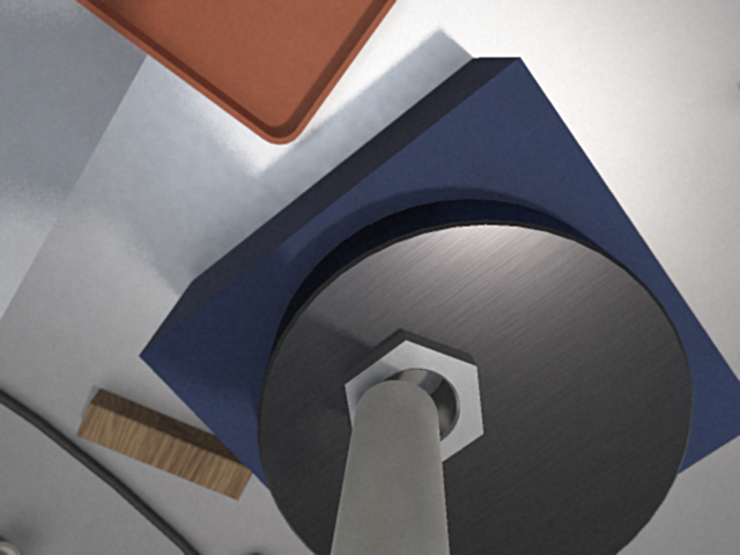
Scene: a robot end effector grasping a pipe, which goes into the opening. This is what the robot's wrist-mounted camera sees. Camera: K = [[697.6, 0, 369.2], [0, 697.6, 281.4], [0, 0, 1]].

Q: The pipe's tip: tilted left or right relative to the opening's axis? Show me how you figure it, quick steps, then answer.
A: Tip at (396, 418)
50 mm back along its center line: (391, 531)
If it were straight, that would be at (412, 541)
The difference has a component of 18.9 px left
At about 5.0 px/mm, that's 18.9 / 5.0 = 3.8 mm
Its tail end leans asin(3.8 / 50) = 4° that way, so its tip points right
=> Right
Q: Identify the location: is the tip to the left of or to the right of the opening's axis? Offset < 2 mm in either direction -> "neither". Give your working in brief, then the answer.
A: Tip at (396, 418), opening at (415, 409)
Gap along the axis ≈ 4.3 mm
Pushed straight in, it lands at (395, 410)
Its miss has a component of 19.8 px left
Scale that way ≈ 3.65 px/mm
Offset = 19.8 / 3.65 = 5.4 mm
=> Left
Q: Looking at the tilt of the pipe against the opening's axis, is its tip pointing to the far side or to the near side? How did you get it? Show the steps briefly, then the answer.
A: If it were straight, the pipe would be seen about 29° from end-on
It's seen about 26° from end-on
Its tail end leans 29 - 26 = 3° to the near side, so its tip points to the far side
=> Far side
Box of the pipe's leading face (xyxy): [355, 380, 437, 455]
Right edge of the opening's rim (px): (457, 403)
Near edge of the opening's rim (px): (409, 371)
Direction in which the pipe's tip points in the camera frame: [0.06, -0.26, 0.96]
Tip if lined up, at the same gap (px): (416, 417)
